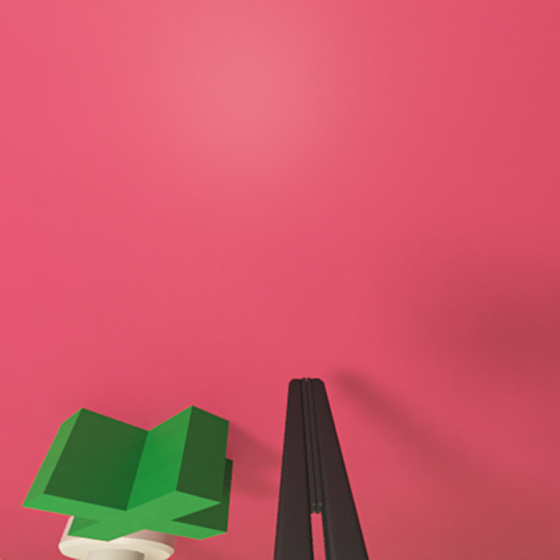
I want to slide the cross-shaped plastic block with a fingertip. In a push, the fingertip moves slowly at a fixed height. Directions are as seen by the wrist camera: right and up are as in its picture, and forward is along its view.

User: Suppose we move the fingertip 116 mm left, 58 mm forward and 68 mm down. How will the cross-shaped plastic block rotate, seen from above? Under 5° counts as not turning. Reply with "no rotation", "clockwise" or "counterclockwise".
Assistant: counterclockwise

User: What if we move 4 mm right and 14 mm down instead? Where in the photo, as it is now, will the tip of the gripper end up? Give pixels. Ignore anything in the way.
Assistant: (317, 425)

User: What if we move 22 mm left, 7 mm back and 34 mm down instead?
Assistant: (234, 502)
